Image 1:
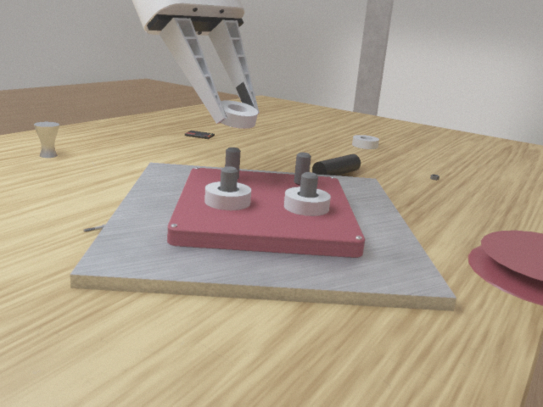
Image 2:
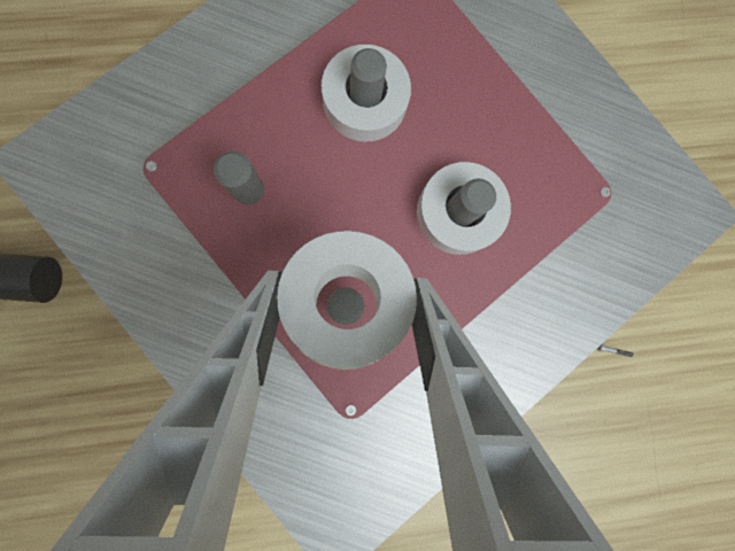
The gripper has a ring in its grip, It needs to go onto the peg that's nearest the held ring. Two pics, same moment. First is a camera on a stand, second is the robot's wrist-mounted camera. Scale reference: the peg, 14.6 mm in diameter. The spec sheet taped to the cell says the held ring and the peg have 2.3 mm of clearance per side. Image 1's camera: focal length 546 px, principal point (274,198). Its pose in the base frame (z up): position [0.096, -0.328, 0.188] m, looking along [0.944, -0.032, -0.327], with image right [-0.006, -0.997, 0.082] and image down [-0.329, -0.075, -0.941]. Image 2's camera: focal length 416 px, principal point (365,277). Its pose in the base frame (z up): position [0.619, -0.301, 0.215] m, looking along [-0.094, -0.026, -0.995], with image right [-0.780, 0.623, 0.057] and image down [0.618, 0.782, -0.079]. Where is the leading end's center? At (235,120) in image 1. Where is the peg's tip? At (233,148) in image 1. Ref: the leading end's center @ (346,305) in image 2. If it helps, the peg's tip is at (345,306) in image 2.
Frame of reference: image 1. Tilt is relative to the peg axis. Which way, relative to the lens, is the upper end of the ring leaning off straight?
Toward the lens

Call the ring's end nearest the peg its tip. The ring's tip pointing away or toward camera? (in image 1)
away
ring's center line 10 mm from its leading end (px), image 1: (237,110)
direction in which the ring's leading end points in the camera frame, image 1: [-0.22, 0.87, 0.44]
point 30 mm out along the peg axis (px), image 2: (346,305)
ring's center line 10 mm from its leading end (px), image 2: (347,298)
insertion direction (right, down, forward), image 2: [-0.06, 0.08, 1.00]
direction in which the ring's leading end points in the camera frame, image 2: [-0.07, 0.27, 0.96]
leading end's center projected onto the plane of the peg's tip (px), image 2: (345,306)
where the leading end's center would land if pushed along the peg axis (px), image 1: (233,148)
